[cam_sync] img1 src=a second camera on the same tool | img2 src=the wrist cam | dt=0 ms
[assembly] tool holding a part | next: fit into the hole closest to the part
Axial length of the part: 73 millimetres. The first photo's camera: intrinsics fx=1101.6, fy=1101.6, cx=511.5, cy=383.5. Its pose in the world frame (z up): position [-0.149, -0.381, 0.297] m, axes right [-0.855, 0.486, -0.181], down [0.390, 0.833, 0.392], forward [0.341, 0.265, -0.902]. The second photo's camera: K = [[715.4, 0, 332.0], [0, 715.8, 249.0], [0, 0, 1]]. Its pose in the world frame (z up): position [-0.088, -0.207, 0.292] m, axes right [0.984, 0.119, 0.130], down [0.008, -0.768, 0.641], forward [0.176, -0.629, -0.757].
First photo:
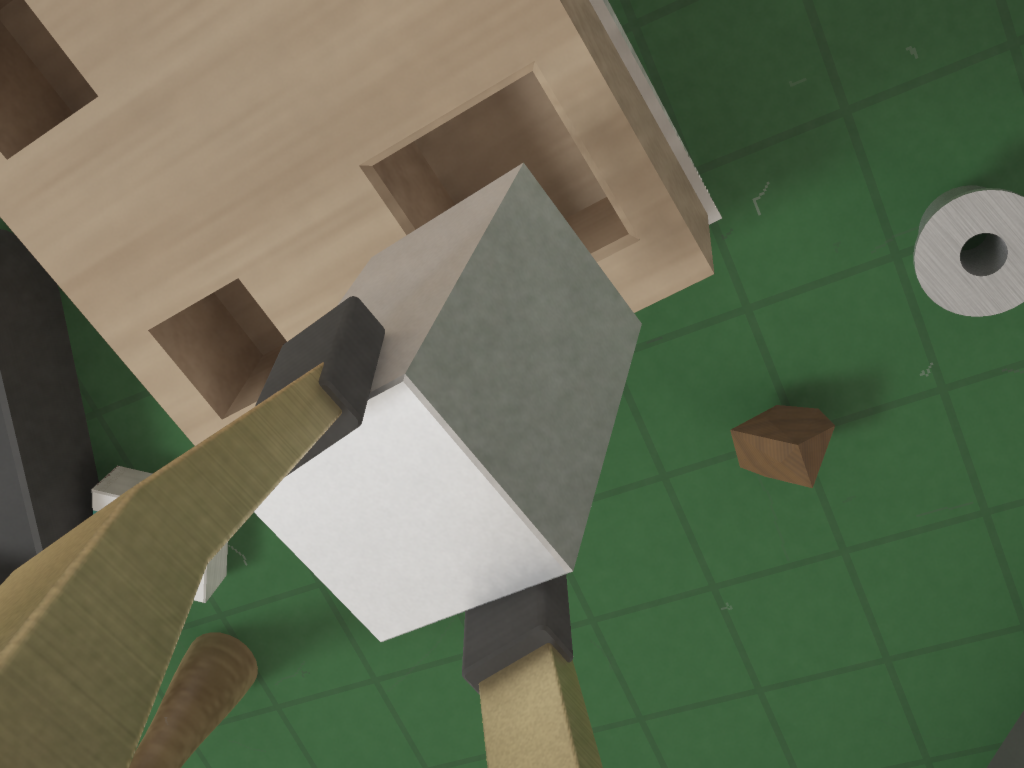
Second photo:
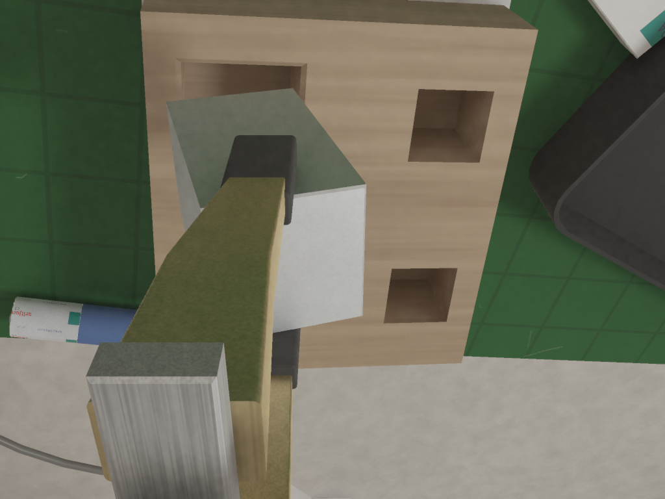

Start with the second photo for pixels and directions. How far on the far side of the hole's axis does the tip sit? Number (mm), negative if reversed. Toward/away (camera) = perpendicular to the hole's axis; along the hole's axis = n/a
-6.0
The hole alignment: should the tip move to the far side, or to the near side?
far side
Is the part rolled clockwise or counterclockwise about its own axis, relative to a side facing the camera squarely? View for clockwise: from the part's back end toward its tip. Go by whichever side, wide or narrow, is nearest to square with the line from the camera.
clockwise
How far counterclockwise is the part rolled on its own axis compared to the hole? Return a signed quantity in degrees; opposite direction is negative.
+5
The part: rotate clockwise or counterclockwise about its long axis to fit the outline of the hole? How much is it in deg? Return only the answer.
clockwise, 5°
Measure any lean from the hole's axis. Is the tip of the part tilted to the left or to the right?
The tip is tilted to the left.
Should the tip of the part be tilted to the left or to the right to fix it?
The tip should be tilted to the right.
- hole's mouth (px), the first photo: [499, 203]
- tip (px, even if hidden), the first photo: [505, 288]
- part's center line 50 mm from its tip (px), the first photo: [434, 434]
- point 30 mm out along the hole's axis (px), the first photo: [483, 253]
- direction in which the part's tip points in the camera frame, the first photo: [0.24, -0.57, 0.79]
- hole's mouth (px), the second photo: [241, 122]
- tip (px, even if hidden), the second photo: [235, 152]
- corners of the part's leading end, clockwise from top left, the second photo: [168, 102], [290, 89], [293, 196], [182, 212]
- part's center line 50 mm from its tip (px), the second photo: [268, 224]
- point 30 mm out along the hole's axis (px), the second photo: [244, 154]
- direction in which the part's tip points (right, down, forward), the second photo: [-0.30, -0.51, 0.80]
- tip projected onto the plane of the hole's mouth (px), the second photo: [232, 108]
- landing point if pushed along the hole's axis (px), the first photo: [525, 215]
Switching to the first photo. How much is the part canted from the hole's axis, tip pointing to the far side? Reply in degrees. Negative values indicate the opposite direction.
-7
